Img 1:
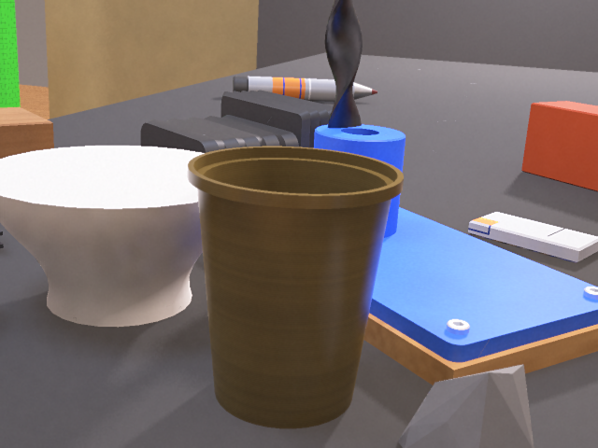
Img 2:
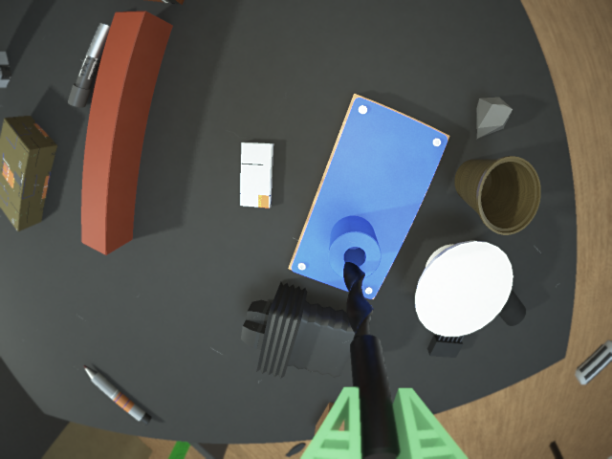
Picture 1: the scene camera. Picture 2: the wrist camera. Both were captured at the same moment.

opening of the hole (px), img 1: (360, 131)
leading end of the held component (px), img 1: (344, 126)
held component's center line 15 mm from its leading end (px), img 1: (343, 70)
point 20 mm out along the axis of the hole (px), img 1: (366, 55)
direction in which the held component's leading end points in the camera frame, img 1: [0.03, 0.96, 0.29]
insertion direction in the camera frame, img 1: [-0.05, 0.96, 0.29]
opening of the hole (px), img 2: (354, 257)
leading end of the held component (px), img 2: (353, 268)
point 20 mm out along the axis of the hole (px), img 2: (356, 277)
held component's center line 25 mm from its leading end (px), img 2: (358, 300)
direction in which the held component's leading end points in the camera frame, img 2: [0.06, -0.38, 0.92]
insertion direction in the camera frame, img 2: [0.11, -0.31, 0.94]
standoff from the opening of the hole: 1 mm
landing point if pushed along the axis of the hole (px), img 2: (353, 267)
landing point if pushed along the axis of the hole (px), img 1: (344, 128)
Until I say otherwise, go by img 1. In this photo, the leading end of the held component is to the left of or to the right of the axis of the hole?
left
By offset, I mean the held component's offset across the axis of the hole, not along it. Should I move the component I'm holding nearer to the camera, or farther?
I should move it nearer.
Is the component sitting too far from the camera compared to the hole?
Yes
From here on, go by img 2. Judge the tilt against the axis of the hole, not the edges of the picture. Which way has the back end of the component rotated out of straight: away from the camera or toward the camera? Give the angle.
Away from the camera, 4°
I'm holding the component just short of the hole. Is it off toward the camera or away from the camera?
It's off away from the camera.
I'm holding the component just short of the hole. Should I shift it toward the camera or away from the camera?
I should shift it toward the camera.
